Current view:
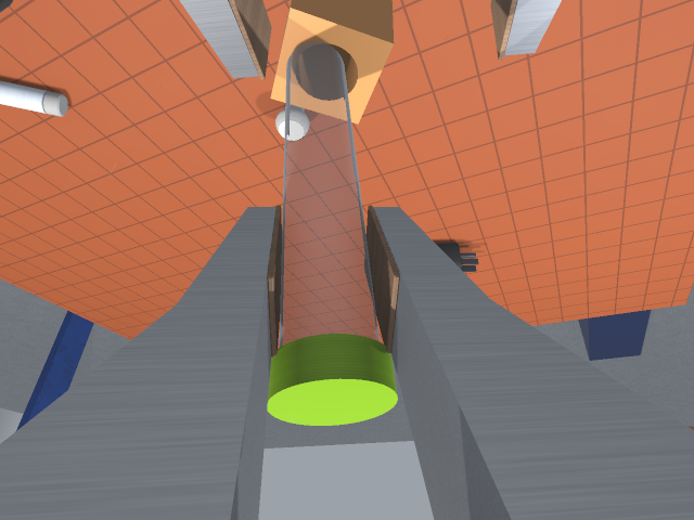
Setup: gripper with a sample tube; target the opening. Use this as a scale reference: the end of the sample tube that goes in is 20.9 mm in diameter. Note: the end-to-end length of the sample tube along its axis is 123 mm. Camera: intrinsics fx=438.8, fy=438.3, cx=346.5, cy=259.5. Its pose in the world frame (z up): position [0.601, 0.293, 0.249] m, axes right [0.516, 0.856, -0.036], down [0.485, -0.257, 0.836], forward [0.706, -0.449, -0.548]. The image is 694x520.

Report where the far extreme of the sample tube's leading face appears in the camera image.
(313, 92)
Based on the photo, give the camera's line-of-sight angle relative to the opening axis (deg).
34 degrees
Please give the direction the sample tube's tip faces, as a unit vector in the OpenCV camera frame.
[-0.07, -0.79, 0.61]
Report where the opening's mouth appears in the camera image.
(326, 73)
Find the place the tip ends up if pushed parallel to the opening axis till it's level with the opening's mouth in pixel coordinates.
(315, 66)
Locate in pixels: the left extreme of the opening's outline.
(295, 68)
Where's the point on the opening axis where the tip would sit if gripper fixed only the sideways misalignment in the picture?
(326, 76)
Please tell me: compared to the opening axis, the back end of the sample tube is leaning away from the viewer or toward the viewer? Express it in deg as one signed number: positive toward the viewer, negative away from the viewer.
+5
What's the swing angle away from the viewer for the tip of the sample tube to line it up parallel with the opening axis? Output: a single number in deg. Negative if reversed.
-5
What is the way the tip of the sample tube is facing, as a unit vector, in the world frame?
[0.01, -0.13, -0.99]
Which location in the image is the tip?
(315, 69)
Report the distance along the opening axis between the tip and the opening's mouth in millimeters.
1 mm
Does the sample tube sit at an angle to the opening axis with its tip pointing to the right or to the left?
Left
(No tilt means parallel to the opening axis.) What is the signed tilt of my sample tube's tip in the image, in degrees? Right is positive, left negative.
-5°
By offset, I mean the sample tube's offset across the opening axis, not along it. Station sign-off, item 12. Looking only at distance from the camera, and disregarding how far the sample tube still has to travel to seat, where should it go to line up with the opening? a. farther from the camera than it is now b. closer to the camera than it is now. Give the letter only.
a
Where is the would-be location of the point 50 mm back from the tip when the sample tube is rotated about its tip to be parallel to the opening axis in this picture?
(303, 168)
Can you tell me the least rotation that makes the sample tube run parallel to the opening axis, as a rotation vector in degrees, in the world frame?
[7, 1, 0]
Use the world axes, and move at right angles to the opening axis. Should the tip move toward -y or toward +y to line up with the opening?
+y
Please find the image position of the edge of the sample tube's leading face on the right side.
(341, 72)
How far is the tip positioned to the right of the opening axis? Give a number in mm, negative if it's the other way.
-4
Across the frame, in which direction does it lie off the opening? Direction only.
left
